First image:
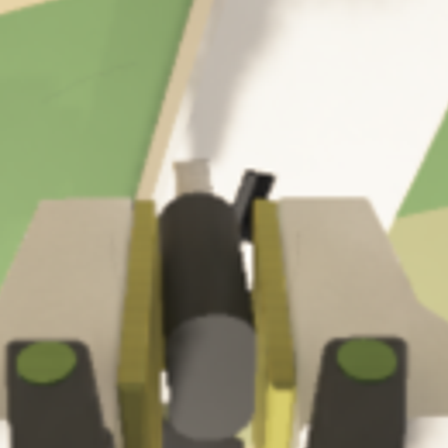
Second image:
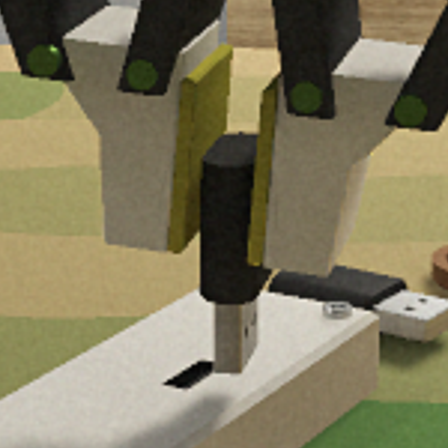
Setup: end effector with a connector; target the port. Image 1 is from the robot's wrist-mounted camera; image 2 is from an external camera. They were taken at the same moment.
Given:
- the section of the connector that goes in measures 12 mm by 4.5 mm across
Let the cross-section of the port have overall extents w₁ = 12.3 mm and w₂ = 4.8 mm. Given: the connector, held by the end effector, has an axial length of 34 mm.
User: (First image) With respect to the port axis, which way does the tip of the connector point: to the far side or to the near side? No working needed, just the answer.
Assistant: Far side
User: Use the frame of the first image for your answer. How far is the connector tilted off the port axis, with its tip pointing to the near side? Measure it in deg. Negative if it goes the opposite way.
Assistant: -3
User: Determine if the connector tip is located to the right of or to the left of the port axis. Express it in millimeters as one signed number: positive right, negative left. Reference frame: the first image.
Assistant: -7.3
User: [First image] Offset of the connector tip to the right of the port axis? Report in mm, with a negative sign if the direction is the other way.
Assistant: -7.3
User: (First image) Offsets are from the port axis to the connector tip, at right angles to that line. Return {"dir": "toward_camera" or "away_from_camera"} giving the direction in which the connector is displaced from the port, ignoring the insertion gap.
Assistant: {"dir": "toward_camera"}
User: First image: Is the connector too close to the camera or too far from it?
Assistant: Too close
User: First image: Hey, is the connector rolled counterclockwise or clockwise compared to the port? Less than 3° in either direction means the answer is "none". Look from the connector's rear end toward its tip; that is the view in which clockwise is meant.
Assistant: Counterclockwise
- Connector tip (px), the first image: [191, 198]
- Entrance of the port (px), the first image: [248, 207]
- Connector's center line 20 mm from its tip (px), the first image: [202, 295]
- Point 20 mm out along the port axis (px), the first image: [267, 304]
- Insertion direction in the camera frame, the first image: [-0.08, -0.67, 0.74]
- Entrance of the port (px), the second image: [194, 374]
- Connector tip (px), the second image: [236, 358]
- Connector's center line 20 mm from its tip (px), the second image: [237, 235]
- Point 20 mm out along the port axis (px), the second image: [196, 251]
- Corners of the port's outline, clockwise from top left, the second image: [160, 384], [200, 359], [226, 364], [187, 390]
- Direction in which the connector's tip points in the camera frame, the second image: [-0.02, 0.99, 0.15]
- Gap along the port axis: 5.3 mm
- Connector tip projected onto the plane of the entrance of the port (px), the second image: [235, 391]
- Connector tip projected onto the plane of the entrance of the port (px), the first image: [188, 176]
